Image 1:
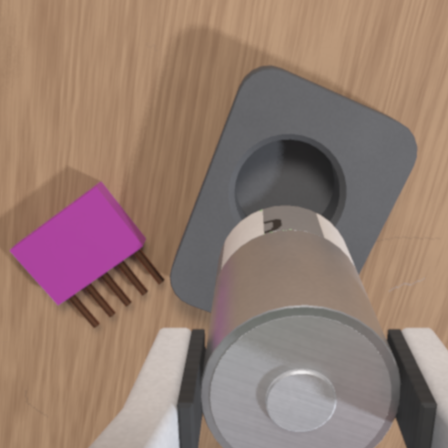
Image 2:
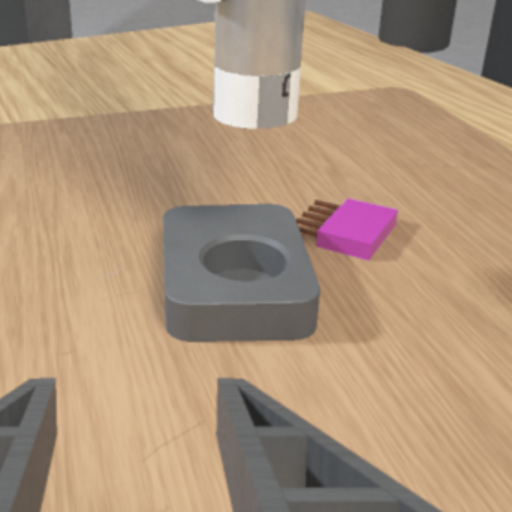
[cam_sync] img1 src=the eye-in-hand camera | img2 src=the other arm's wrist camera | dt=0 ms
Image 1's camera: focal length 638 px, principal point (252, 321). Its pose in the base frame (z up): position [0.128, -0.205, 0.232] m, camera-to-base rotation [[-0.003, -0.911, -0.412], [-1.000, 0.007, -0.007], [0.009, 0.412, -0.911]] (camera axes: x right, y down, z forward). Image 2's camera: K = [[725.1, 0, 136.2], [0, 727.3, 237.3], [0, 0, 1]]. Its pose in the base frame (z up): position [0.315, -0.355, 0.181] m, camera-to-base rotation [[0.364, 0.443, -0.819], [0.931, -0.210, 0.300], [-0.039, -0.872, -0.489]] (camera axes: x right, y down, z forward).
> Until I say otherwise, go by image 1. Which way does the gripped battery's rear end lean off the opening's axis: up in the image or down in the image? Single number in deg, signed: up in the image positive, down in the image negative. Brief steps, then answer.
Tip at (283, 269)
50 mm back along its center line: (296, 366)
If it were straight, that would be at (299, 364)
The difference has a component of 1.7 px down in the image
At about 4.93 px/mm, that's 1.7 / 4.93 = 0.3 mm
Its rear end leans asin(0.3 / 50) = 0° that way
Answer: 0

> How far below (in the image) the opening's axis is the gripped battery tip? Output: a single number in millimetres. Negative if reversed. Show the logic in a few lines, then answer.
Tip at (283, 269), opening at (287, 195)
Gap along the axis ≈ 61.9 mm
Pushed straight in, it lands at (273, 208)
Its miss has a component of 12.9 px down in the image
Scale that way ≈ 2.93 px/mm
Offset = 12.9 / 2.93 = 4.4 mm
Answer: 4.4
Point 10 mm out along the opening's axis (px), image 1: (289, 202)
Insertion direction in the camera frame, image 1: [-0.01, -0.41, 0.91]
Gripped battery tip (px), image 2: (254, 114)
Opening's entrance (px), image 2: (244, 256)
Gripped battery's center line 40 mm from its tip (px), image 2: (259, 11)
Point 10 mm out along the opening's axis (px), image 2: (245, 236)
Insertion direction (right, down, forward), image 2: [0.04, 0.87, 0.49]
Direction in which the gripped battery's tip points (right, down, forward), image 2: [0.03, 0.88, 0.48]
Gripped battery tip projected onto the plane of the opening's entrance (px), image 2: (249, 249)
